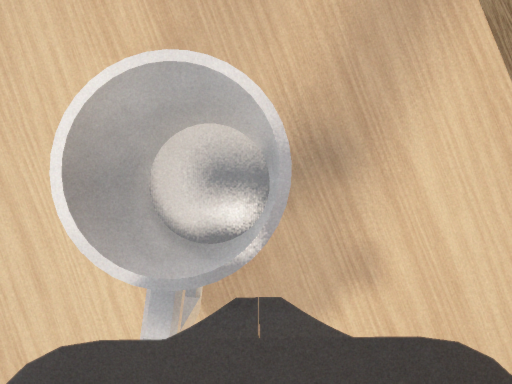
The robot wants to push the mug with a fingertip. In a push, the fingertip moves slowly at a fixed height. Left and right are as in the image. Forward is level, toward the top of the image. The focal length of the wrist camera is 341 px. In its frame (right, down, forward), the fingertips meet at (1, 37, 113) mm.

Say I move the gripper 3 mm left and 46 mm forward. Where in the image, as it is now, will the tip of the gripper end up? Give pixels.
(248, 164)

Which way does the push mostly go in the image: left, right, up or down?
up

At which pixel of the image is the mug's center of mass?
(196, 193)

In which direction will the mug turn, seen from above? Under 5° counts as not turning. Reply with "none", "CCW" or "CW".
CCW

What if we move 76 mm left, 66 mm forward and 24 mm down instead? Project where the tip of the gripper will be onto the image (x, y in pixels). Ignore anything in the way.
(72, 122)
